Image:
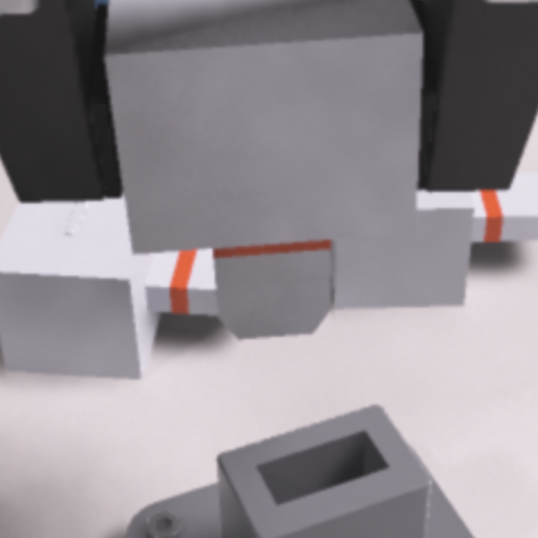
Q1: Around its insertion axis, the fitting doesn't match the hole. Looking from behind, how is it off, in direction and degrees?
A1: Clockwise by 18.0°

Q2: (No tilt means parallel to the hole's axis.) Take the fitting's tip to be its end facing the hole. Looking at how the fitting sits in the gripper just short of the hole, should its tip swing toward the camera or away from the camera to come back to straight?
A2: Its tip should swing 1.7° away from the camera.

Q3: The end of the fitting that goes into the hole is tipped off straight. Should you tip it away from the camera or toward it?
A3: away

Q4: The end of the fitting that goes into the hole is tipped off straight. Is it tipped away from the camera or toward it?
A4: toward

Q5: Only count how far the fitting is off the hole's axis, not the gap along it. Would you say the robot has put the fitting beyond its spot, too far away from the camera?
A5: Yes

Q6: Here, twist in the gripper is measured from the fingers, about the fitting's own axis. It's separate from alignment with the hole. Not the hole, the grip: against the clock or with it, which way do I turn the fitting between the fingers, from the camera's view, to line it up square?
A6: with

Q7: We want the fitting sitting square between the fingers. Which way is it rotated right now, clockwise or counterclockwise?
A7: Right now it's rotated counterclockwise, by 3.2°.

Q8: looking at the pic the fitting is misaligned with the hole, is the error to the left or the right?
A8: to the left
